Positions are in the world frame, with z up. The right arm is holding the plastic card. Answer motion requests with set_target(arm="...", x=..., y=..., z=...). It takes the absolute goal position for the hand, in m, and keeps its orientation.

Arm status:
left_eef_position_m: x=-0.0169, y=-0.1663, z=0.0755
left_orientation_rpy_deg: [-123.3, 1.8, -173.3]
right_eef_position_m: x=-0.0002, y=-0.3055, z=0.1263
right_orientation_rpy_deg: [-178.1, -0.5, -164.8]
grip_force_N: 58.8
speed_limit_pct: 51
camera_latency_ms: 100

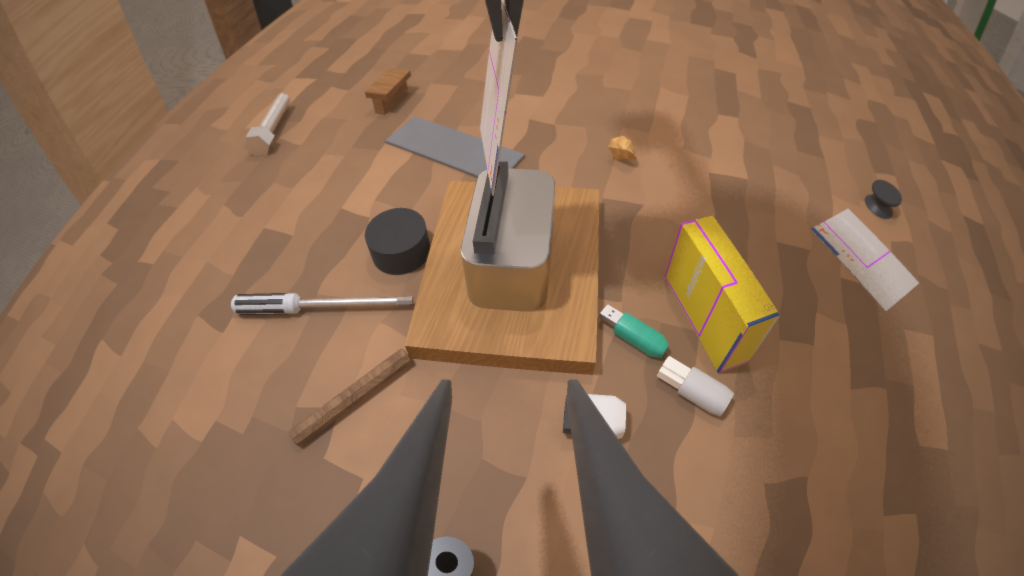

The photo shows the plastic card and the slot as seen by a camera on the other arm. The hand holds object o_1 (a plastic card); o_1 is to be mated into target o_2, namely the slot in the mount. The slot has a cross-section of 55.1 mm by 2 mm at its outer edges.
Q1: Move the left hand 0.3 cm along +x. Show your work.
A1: Now at x=-0.0169, y=-0.1663, z=0.0755
Move by x=0.0030, y=0.0000, z=0.0000
x: -0.0169 + 0.0030 = -0.0139
y: -0.1663 + 0.0000 = -0.1663
z: 0.0755 + 0.0000 = 0.0755
=> set_target(arm="left", x=-0.0139, y=-0.1663, z=0.0755)
